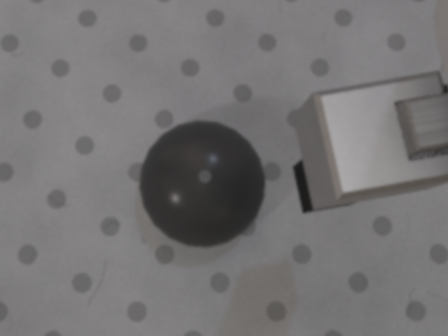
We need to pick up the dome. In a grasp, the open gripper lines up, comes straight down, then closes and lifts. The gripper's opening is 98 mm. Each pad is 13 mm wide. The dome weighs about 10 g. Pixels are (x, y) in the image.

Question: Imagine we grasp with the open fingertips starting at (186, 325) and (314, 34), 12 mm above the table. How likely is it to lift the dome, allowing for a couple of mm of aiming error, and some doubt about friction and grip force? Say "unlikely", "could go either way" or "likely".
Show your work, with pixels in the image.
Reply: Way in: clear.
The fingers overlap it by 7 mm from their tips.
They meet a corner or a slope.
That's too steep for friction to hold.
Answer: unlikely
